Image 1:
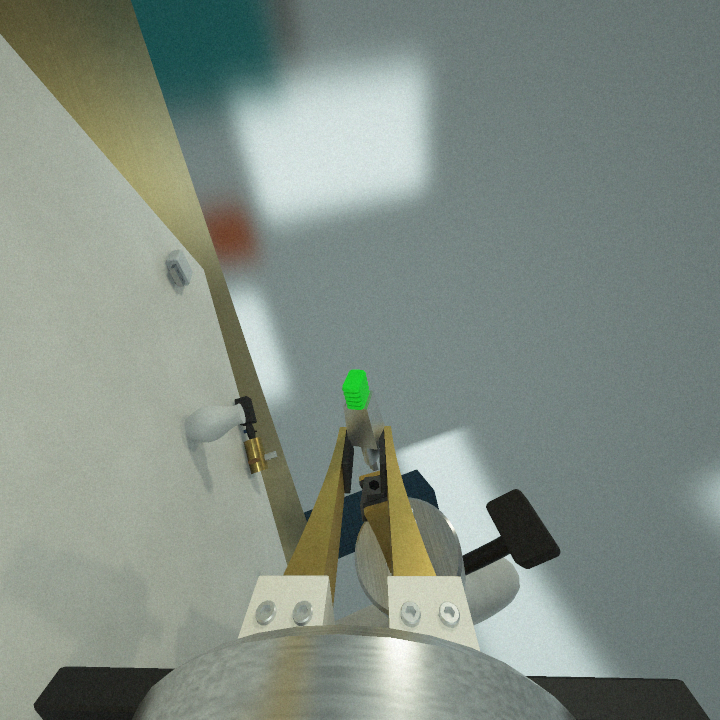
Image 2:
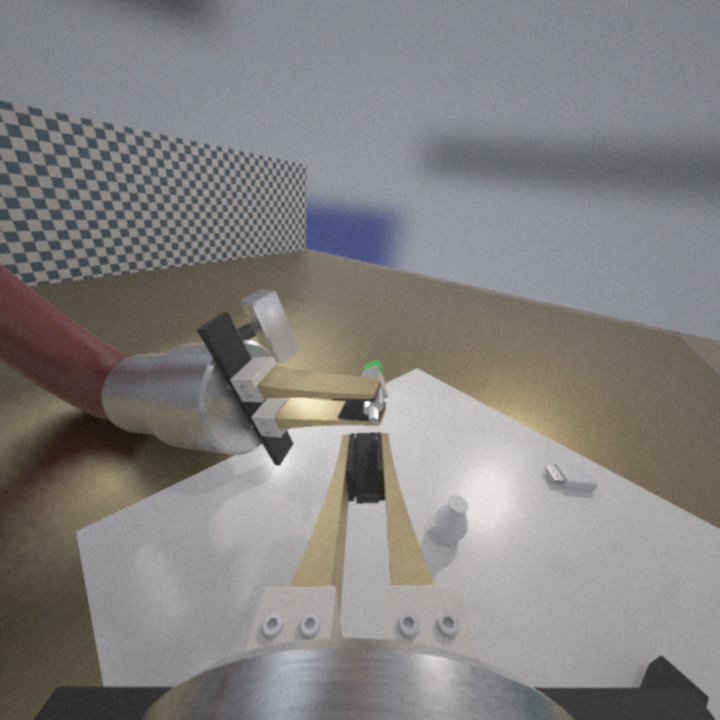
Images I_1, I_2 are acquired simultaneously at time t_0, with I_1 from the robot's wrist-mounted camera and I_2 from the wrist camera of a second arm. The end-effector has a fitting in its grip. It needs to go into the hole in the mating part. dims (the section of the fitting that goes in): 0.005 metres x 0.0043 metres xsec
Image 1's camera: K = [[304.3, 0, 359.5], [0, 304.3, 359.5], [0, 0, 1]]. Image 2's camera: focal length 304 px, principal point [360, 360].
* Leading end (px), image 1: [374, 467]
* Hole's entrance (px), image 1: [374, 485]
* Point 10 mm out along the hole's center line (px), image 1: [376, 474]
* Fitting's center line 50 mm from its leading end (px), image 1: [358, 398]
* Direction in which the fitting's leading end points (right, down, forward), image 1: [0.16, 0.76, 0.62]
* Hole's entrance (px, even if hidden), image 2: [366, 438]
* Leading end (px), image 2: [373, 421]
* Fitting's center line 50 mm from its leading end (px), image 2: [373, 373]
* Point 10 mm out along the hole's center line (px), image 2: [365, 421]
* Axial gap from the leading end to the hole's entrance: 10 mm
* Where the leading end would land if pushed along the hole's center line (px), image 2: [374, 437]
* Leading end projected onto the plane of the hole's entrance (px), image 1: [372, 477]
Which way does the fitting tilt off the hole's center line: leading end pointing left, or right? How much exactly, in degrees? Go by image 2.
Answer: Left, 1°
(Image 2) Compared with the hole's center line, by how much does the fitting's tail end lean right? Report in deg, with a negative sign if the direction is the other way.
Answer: 1
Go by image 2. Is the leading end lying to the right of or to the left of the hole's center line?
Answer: Right
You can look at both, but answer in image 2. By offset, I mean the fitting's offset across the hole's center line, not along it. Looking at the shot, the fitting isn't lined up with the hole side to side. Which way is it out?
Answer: Right
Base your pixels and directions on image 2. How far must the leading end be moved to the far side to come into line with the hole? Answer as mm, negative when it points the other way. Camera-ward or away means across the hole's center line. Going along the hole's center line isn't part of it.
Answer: 0
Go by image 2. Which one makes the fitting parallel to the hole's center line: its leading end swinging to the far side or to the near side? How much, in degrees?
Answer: Far side, 14°
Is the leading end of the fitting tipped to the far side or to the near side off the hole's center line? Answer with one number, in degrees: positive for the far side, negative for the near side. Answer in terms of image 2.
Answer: -14
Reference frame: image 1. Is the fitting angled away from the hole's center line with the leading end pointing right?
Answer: Yes
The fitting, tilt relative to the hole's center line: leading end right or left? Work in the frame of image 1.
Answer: Right
